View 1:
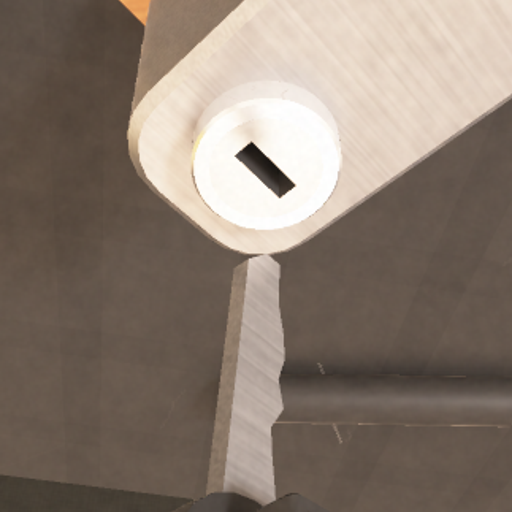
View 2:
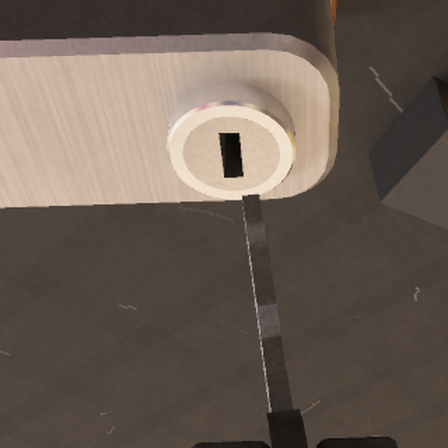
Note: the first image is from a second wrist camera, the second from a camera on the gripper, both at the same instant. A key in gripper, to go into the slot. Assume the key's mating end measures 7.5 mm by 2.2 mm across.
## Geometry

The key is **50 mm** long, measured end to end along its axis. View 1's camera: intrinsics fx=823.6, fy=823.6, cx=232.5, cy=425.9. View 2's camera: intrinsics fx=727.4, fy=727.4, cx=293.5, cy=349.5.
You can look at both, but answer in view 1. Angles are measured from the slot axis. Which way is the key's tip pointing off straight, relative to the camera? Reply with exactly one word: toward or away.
toward
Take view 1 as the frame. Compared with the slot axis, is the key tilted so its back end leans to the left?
yes
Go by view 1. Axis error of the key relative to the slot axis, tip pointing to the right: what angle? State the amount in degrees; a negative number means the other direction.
5
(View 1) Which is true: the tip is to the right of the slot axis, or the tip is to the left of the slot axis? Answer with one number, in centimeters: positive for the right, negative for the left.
-0.02
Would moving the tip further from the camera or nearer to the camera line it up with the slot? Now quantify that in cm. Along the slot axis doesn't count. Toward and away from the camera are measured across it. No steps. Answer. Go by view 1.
nearer, 0.43 cm
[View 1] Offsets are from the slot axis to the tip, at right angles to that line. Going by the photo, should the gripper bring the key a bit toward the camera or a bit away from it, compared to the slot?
A bit toward the camera, 4.3 mm.
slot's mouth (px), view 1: (266, 170)
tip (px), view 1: (266, 263)
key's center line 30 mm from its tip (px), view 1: (244, 491)
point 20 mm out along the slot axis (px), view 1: (268, 283)
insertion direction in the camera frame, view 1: [0.01, -0.78, 0.63]
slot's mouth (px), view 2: (231, 155)
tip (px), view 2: (251, 201)
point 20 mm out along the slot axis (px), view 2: (229, 267)
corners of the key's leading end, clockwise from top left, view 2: (241, 195), (259, 193), (260, 206), (243, 208)
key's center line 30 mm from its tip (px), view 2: (280, 407)
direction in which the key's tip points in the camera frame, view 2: [-0.13, -0.83, 0.53]
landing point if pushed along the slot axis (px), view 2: (251, 137)
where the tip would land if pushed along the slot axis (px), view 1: (265, 200)
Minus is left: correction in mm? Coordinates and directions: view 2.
-2.7 mm
